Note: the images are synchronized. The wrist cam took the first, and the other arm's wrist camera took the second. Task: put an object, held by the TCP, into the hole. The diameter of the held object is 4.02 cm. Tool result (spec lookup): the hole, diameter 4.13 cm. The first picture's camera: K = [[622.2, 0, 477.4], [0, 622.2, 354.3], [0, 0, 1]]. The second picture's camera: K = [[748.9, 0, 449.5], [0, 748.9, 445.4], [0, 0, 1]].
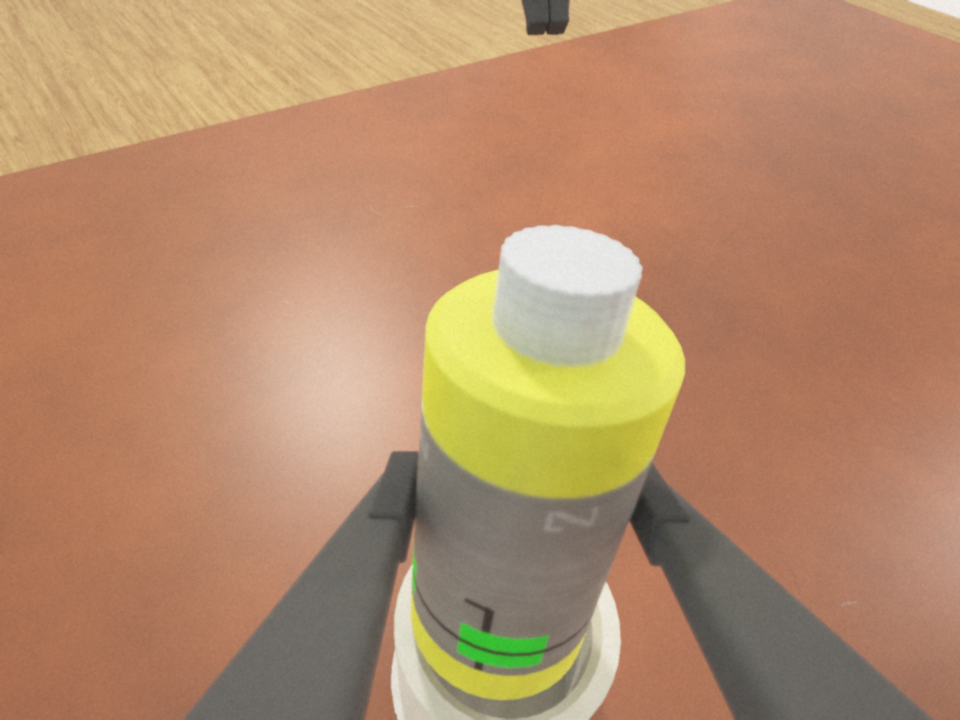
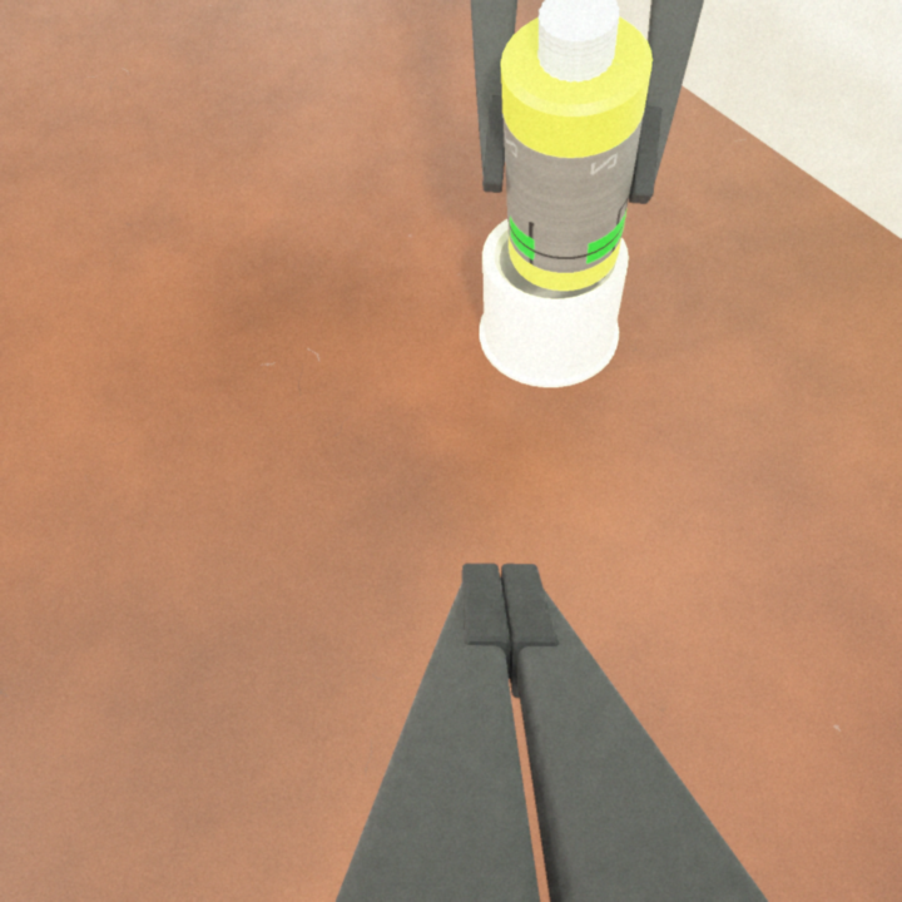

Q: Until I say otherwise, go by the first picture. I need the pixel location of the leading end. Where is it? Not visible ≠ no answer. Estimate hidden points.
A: [496, 613]

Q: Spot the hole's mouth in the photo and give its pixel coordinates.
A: [507, 618]

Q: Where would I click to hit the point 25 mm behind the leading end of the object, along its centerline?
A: [510, 548]

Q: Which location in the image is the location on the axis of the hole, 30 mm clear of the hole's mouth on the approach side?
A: [523, 564]

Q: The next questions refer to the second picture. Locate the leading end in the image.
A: [563, 247]

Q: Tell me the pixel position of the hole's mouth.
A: [554, 254]

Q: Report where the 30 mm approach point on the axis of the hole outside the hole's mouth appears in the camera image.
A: [560, 187]

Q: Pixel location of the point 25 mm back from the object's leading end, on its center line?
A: [566, 200]

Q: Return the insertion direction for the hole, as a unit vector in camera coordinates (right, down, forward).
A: [0.05, 0.54, 0.84]

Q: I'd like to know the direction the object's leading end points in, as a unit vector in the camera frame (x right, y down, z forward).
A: [0.10, 0.39, 0.91]

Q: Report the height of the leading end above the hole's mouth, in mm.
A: 3.3

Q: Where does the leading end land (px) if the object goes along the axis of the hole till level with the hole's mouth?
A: [563, 254]

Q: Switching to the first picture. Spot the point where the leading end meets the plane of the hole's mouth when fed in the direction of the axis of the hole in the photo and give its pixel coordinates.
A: [495, 618]

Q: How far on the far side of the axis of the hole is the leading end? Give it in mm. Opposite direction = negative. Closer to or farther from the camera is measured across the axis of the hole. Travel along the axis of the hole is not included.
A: -1.0

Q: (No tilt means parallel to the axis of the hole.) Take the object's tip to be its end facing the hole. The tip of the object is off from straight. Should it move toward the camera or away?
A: away

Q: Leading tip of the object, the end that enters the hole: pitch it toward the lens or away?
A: Away

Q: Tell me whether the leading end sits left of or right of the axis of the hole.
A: Left
